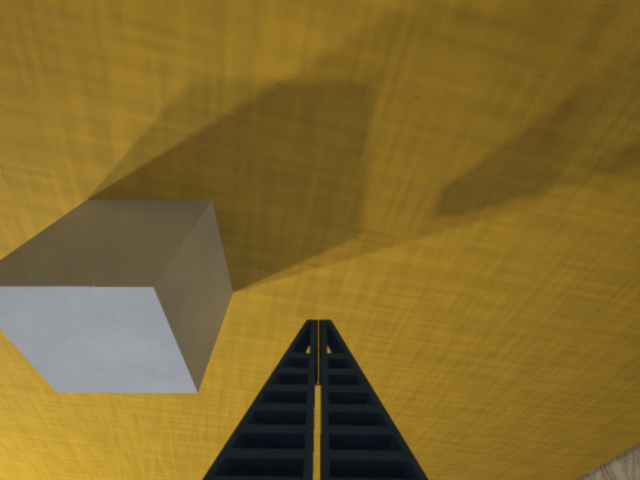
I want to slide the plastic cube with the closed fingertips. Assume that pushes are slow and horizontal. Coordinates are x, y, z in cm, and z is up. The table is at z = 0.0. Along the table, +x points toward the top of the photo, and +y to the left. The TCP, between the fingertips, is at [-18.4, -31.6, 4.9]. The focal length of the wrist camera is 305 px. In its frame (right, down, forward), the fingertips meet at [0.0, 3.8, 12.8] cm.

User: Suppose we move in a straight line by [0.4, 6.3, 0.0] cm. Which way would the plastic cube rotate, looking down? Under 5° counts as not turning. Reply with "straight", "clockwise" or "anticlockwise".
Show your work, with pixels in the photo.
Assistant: The push goes from [318, 329] to [167, 321].
In the photo, it goes mostly left.
The center of mass is at [138, 290]. Projected to the push's height, it's at [117, 320].
The push's line passes through the center of mass.
Pushing left, through the center of mass, slides it with almost no turn.
Answer: straight
